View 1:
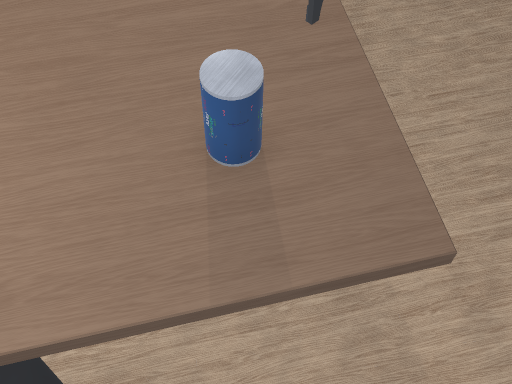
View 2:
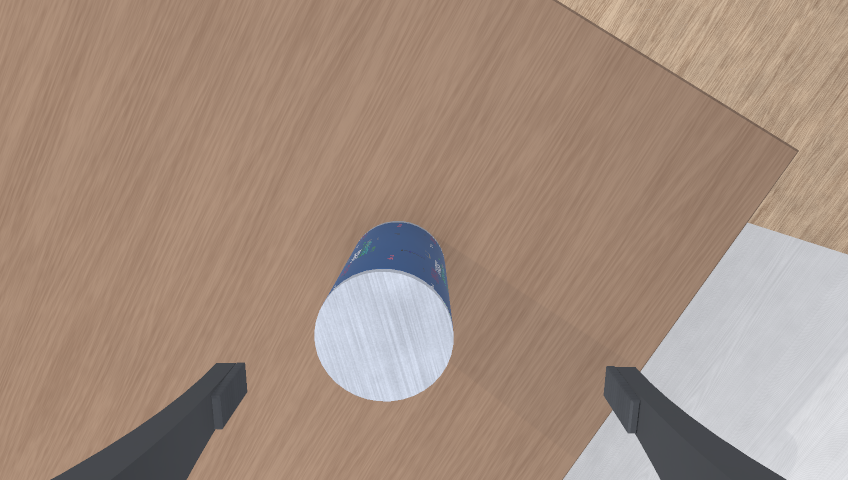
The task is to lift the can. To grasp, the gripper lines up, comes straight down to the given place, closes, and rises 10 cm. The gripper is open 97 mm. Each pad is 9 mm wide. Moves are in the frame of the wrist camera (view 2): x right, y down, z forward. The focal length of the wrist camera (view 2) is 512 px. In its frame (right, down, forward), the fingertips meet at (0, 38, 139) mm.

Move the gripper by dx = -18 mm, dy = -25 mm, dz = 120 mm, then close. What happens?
It slips out as the fingers close.

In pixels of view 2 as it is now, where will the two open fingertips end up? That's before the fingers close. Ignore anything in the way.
(293, 263) and (484, 265)

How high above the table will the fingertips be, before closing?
98 mm

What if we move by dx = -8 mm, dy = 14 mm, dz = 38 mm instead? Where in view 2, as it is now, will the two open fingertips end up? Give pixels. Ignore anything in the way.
(263, 386) and (543, 389)

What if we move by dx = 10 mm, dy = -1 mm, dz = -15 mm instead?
(268, 388) and (668, 392)

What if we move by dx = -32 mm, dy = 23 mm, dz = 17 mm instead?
(161, 438) and (479, 442)

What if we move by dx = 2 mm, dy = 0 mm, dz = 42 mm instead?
(293, 344) and (567, 347)
